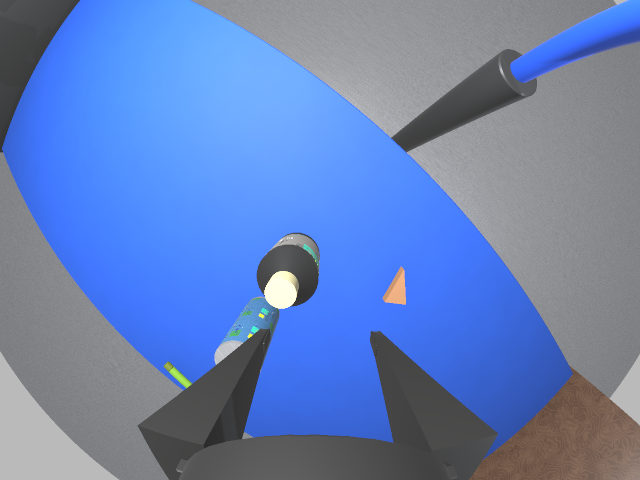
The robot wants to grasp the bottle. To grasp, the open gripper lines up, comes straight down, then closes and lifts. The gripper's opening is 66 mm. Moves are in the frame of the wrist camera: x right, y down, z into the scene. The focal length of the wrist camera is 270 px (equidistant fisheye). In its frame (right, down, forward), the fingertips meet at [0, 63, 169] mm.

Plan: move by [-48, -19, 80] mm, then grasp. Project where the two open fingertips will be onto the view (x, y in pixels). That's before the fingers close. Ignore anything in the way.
[235, 284] and [303, 287]

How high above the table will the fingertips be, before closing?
129 mm

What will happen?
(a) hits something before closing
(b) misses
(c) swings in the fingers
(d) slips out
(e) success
e
